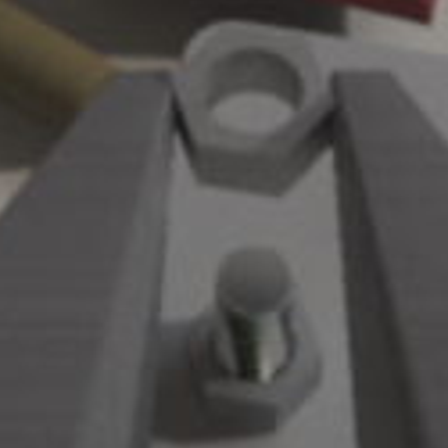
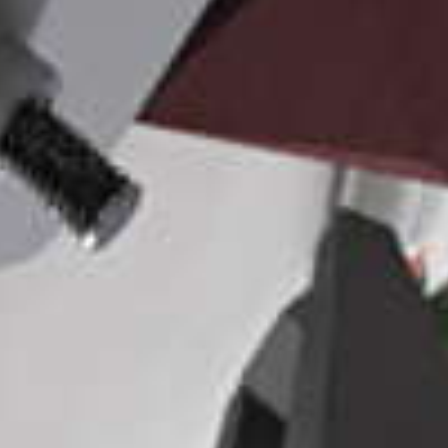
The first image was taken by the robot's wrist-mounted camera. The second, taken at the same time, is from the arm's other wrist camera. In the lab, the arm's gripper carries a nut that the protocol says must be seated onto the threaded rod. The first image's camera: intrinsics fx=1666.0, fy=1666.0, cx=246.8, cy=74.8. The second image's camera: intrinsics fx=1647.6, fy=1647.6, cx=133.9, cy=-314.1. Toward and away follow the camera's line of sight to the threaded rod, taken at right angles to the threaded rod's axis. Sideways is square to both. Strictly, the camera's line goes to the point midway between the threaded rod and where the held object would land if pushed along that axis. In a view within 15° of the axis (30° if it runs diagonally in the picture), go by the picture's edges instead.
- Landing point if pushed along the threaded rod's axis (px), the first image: (249, 238)
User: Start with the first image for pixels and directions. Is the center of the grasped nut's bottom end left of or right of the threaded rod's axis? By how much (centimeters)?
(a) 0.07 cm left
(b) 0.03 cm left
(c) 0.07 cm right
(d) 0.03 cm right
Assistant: a
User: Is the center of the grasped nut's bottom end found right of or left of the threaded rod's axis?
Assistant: Left
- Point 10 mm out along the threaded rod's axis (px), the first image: (257, 224)
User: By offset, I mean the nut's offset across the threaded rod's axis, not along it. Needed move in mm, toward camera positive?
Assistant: 4.6 mm
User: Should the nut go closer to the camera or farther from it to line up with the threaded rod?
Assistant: Closer
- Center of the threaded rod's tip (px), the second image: (116, 220)
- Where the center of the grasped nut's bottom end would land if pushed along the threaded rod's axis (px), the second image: (144, 201)
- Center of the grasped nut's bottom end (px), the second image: (288, 329)
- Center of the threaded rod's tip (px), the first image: (255, 279)
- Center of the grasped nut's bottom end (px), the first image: (252, 132)
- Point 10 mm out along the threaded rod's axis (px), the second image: (195, 291)
